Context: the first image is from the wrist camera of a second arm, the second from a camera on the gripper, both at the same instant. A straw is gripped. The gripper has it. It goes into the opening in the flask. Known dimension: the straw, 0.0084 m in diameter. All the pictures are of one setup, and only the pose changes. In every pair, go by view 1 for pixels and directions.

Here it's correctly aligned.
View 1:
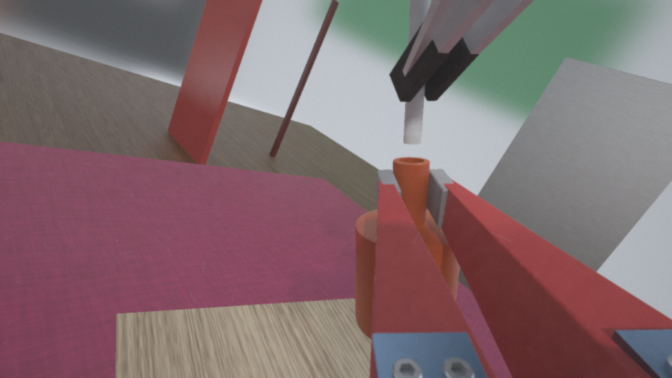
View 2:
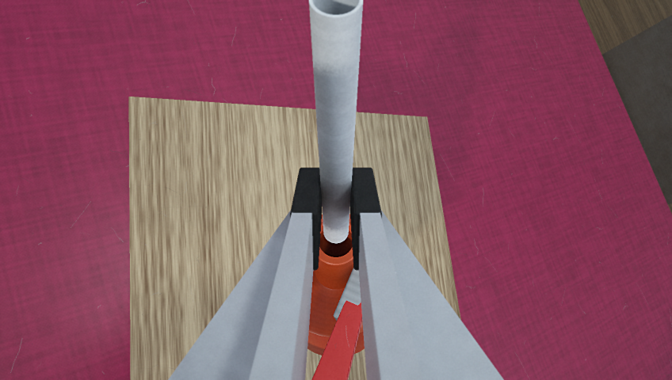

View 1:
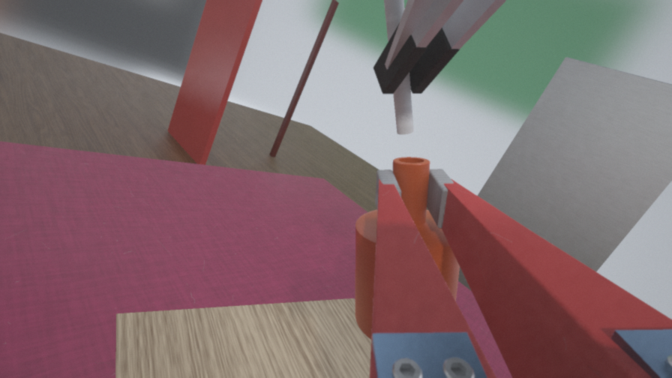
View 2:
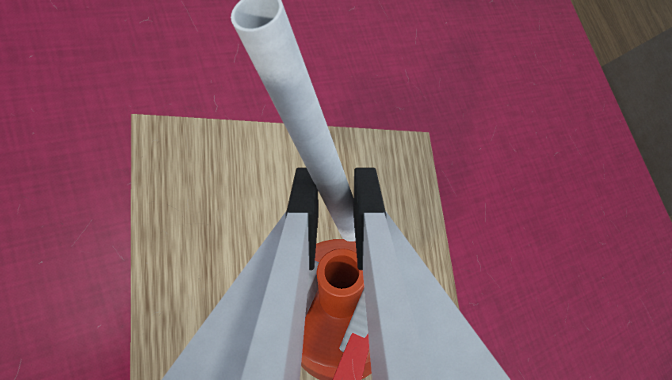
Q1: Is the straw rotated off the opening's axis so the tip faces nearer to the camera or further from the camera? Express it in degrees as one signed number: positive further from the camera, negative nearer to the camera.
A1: +8

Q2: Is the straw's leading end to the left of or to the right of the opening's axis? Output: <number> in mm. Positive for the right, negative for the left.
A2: -3.6
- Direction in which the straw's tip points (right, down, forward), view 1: [0.17, 0.90, 0.40]
